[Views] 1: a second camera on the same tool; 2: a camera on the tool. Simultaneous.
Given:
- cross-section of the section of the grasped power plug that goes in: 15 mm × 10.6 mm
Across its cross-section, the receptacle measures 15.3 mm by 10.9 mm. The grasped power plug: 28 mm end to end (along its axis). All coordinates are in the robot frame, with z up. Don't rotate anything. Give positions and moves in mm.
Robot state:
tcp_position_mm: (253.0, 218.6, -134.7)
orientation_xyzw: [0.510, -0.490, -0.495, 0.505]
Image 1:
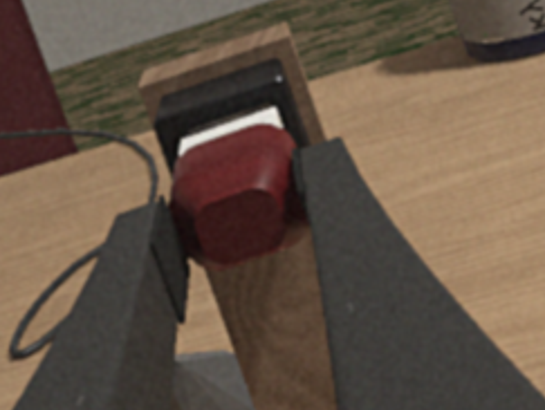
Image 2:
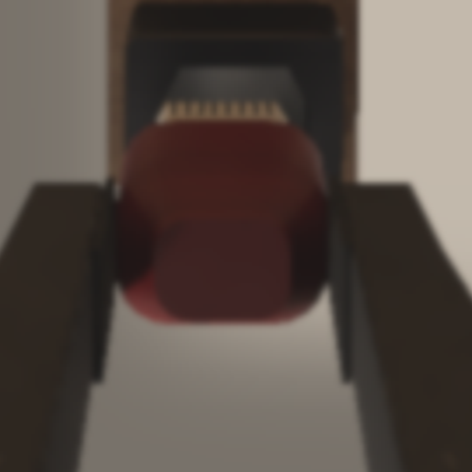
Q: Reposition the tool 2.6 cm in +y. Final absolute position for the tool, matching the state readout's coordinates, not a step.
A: (253.0, 244.6, -134.7)

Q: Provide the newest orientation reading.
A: [0.510, -0.490, -0.495, 0.505]
